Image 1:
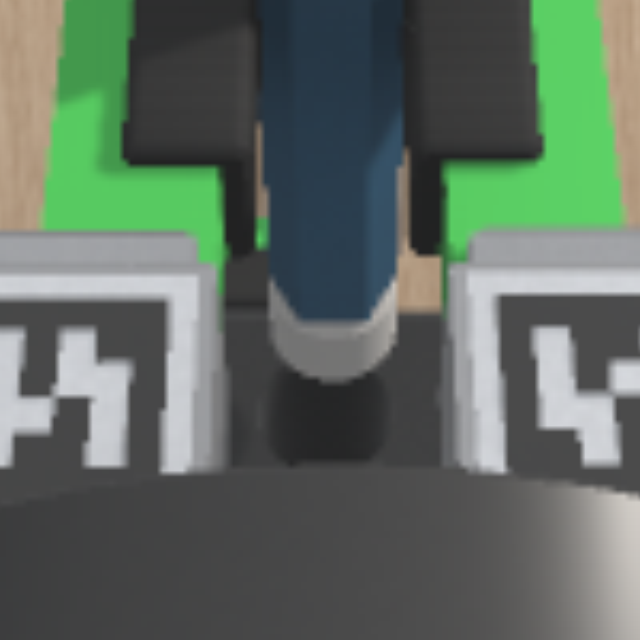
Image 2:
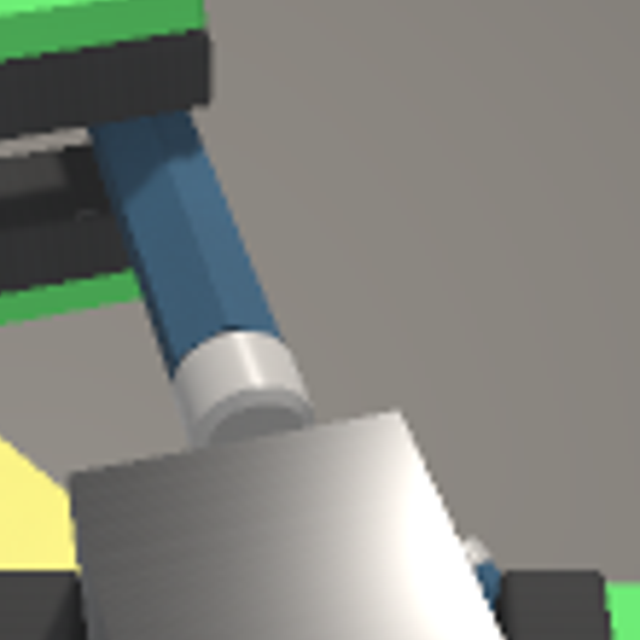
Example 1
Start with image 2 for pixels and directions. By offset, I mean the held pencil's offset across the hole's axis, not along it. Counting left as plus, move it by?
2.9 mm

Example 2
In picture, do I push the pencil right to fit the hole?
No

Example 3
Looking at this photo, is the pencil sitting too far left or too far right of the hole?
It's sitting too far right.
